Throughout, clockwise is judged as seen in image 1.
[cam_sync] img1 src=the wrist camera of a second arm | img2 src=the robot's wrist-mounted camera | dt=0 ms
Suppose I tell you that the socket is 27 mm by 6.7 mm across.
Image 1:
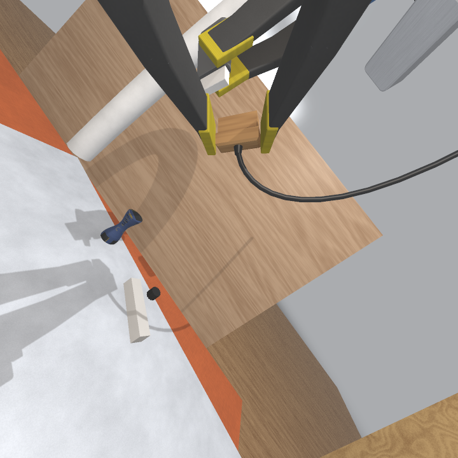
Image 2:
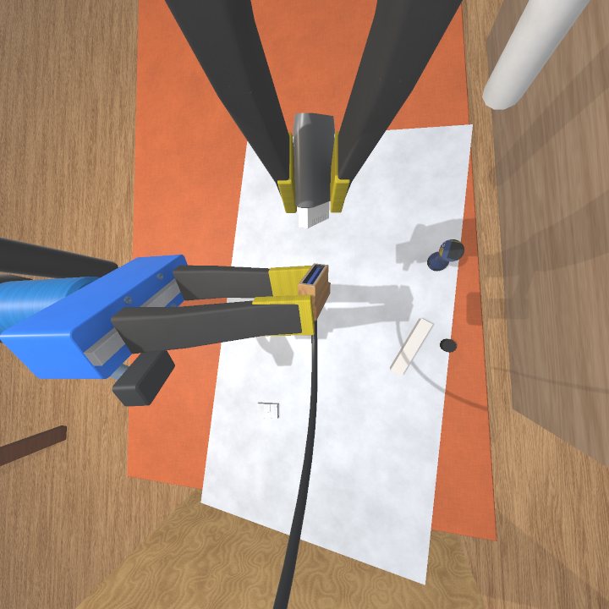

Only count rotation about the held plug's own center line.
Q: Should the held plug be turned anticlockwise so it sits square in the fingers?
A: no

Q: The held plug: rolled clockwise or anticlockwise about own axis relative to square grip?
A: anticlockwise
